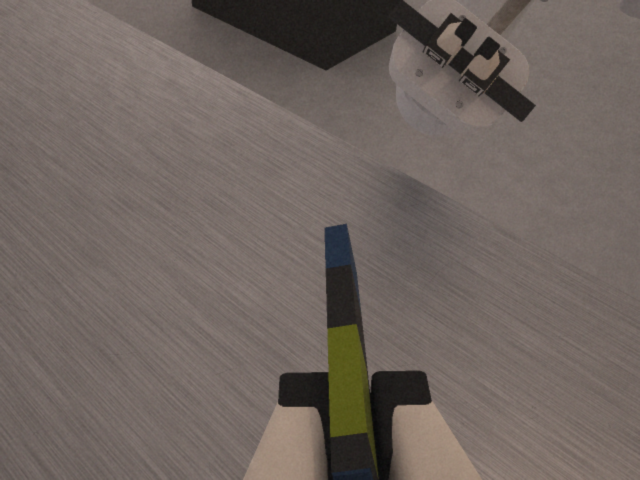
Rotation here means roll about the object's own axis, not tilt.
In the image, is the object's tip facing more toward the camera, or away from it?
away
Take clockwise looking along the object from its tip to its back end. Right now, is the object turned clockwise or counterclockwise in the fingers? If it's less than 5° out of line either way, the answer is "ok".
clockwise
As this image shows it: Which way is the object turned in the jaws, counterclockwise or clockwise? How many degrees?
11° counterclockwise
